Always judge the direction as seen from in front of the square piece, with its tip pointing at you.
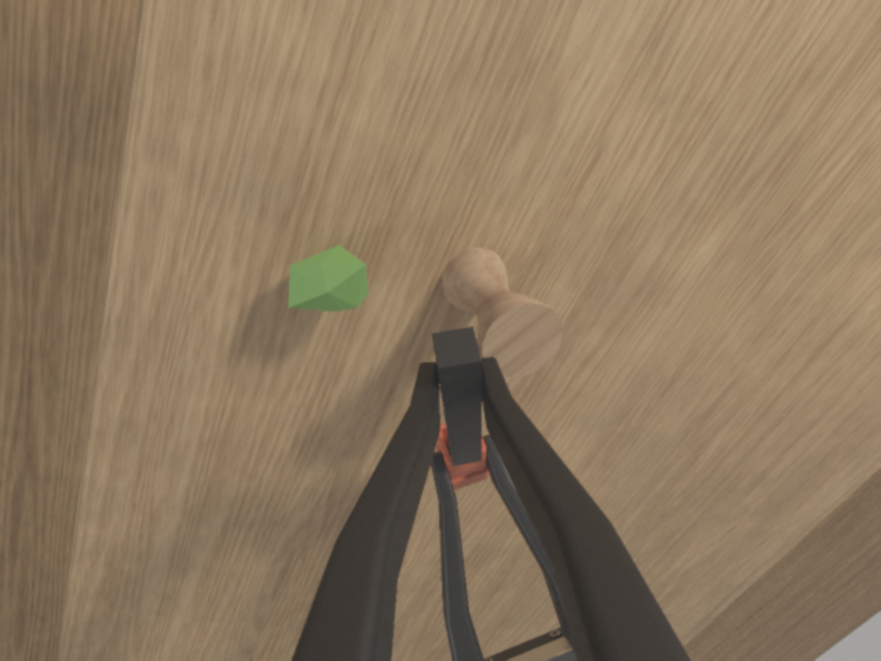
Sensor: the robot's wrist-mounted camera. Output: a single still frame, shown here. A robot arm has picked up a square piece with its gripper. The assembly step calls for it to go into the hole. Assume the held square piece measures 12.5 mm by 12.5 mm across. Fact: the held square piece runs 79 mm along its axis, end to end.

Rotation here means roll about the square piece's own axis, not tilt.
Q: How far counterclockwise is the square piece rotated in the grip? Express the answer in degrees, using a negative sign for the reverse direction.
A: -6

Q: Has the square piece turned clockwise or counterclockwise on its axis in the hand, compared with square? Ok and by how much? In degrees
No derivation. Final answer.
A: clockwise, 6°
